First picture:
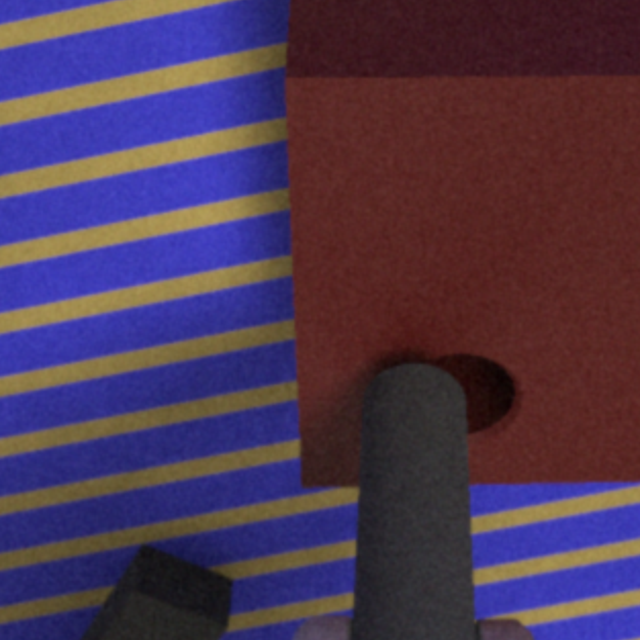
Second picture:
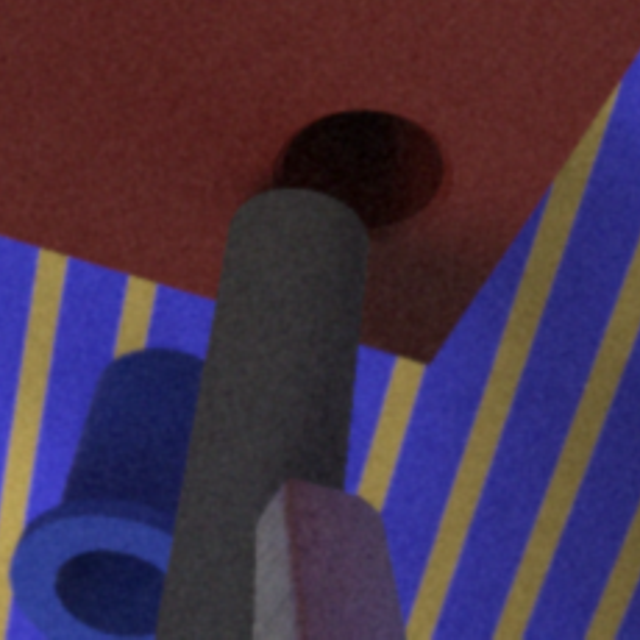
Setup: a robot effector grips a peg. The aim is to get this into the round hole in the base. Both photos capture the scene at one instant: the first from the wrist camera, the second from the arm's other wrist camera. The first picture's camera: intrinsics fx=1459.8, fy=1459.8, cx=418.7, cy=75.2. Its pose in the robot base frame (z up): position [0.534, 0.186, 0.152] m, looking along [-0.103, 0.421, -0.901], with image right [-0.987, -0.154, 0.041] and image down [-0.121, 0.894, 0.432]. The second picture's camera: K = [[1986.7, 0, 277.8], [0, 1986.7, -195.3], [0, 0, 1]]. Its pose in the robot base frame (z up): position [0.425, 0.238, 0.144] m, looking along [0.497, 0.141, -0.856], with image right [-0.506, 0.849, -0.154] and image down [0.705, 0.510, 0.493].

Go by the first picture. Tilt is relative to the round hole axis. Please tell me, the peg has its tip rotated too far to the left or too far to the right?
Too far to the right.

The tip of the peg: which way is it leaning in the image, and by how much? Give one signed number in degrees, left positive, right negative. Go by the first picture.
-1.8°

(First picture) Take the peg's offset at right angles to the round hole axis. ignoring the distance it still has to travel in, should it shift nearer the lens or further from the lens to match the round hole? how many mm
further from the lens, 3 mm

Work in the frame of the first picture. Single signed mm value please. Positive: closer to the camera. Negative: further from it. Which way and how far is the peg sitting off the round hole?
3

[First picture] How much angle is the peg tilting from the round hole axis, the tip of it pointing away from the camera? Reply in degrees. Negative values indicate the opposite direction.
+4.7

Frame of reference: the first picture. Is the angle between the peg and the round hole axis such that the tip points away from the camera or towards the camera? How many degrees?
Away, 4.7°

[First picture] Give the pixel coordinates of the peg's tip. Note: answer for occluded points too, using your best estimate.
(414,394)

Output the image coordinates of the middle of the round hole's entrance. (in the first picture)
(457,400)

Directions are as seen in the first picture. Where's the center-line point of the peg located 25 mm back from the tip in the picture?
(413,599)

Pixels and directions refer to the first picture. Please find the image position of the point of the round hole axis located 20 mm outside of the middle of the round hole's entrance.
(471,567)

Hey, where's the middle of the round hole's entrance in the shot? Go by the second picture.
(363,177)

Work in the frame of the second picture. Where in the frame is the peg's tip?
(300,227)

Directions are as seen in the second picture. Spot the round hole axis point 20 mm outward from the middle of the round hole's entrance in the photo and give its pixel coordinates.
(367,400)

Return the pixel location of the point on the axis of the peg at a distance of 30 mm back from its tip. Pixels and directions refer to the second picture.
(248,594)

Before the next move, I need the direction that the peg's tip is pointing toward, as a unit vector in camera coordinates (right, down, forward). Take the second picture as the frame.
[0.11, -0.55, 0.83]

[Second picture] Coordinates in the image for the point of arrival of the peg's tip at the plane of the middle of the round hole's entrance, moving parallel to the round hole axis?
(300,207)

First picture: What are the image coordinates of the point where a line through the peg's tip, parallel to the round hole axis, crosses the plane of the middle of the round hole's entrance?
(413,380)

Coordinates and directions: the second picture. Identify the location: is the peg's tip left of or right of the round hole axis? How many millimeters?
Left, 4 mm

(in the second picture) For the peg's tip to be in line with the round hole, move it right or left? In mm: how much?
Right, 4 mm
